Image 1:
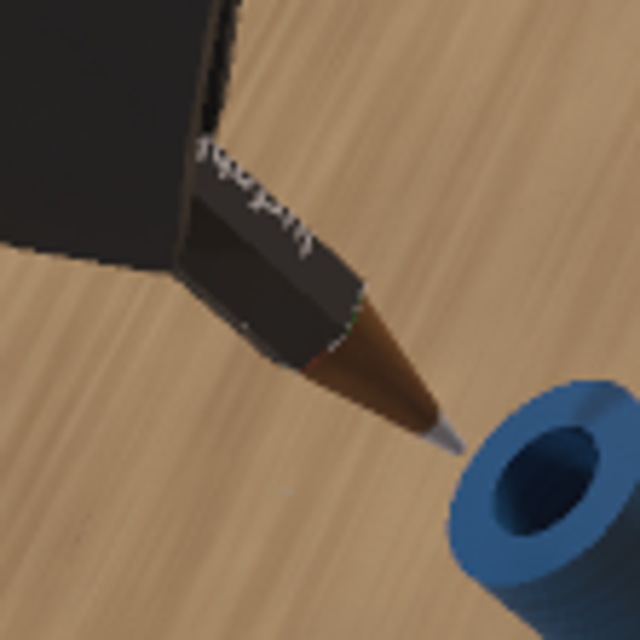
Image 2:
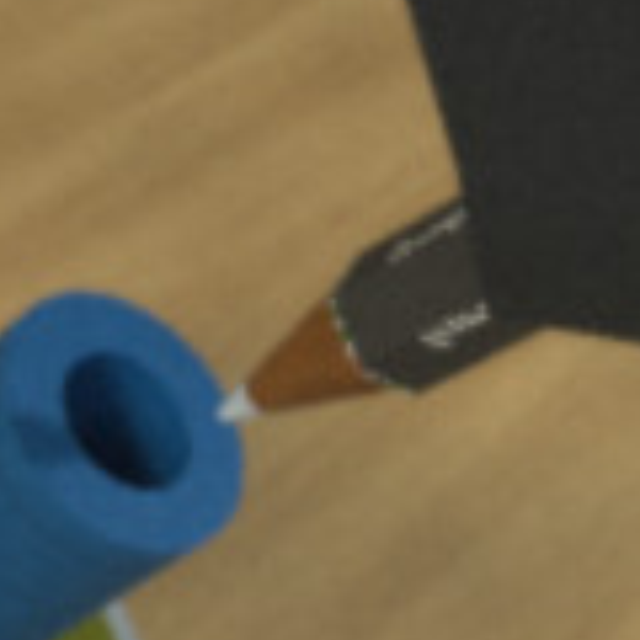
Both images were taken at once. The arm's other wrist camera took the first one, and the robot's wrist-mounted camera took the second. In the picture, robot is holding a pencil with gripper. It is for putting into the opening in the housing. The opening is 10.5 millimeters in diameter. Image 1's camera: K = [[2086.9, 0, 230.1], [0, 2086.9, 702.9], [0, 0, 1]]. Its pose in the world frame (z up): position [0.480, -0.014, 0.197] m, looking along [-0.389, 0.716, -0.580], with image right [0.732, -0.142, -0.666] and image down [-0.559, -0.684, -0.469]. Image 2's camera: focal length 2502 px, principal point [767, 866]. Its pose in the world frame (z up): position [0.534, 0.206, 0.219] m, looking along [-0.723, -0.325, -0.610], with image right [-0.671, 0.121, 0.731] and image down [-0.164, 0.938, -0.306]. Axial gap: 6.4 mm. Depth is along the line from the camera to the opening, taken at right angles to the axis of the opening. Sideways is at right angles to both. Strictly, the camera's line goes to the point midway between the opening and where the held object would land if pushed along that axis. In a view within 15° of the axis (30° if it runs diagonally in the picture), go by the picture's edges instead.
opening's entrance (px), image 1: [544, 480]
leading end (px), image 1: [461, 451]
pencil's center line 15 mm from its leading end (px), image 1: [336, 339]
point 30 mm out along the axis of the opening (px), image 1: [304, 261]
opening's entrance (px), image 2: [127, 421]
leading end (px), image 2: [223, 415]
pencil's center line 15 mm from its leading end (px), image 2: [366, 336]
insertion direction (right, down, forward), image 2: [-0.73, 0.31, 0.61]
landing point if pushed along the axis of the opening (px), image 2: [168, 453]
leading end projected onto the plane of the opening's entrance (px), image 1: [508, 493]
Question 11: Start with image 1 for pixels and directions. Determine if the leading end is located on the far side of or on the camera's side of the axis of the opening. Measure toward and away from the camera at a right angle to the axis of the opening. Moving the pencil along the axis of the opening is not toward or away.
far side
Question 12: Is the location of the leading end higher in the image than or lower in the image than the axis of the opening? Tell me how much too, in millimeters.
2.7 mm lower
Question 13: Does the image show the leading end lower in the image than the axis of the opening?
yes
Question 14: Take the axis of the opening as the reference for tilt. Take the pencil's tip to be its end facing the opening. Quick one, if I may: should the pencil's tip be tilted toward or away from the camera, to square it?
Away
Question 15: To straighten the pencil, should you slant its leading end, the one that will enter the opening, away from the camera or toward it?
away
